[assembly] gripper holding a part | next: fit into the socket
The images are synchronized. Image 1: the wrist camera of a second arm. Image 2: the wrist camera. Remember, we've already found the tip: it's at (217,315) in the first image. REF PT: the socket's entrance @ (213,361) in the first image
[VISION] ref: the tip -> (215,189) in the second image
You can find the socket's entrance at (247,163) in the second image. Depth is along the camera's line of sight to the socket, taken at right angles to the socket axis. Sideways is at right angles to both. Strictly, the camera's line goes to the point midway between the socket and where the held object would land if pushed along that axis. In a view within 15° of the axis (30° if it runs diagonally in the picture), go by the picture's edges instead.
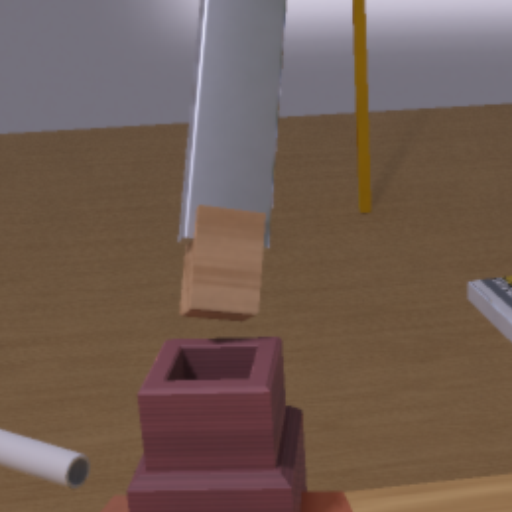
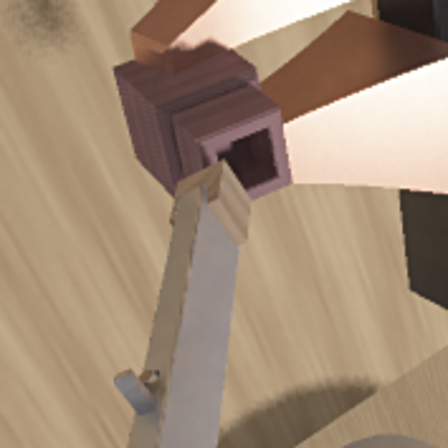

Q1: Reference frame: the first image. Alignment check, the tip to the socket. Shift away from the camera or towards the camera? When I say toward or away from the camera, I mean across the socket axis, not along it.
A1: Towards
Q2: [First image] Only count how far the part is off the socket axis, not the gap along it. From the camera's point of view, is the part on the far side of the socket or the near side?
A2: The far side
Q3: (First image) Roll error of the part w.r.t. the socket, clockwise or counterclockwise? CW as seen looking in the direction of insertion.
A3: Counterclockwise
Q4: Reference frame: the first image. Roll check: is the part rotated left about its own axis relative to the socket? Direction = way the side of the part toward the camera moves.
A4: No
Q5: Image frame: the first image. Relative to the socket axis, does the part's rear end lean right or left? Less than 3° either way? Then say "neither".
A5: Right
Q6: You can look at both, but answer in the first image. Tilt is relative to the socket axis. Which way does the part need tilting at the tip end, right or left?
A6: Right
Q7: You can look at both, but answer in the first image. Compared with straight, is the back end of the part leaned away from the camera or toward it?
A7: Away from the camera
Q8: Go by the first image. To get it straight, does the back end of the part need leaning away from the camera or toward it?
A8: Toward the camera
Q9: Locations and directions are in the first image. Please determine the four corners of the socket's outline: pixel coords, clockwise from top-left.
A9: (181,345), (258,344), (248,377), (165,379)
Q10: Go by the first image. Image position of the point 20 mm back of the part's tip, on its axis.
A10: (233,119)
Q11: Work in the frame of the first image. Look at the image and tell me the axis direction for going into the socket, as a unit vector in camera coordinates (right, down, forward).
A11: [0.03, 0.95, 0.31]
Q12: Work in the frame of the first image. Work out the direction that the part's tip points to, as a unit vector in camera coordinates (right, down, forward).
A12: [-0.05, 0.98, -0.20]
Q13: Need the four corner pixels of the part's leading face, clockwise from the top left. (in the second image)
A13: (178,180), (224,157), (251,199), (206,220)
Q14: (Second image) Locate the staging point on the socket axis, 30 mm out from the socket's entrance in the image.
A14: (375,277)
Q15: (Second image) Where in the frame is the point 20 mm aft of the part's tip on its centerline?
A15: (200,280)
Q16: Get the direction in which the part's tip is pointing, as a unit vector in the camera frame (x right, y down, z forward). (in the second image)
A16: [0.01, -0.52, 0.85]
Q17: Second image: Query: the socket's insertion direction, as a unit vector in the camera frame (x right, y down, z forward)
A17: [-0.49, -0.45, 0.74]
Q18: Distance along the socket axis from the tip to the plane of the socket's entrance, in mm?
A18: 2 mm
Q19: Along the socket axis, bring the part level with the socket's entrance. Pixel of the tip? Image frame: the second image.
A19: (207,182)
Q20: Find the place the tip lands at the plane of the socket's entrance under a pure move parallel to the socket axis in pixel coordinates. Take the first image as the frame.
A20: (219,336)
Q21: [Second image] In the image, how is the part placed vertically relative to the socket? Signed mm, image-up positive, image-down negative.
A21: -5 mm
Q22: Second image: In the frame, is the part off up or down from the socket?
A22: down
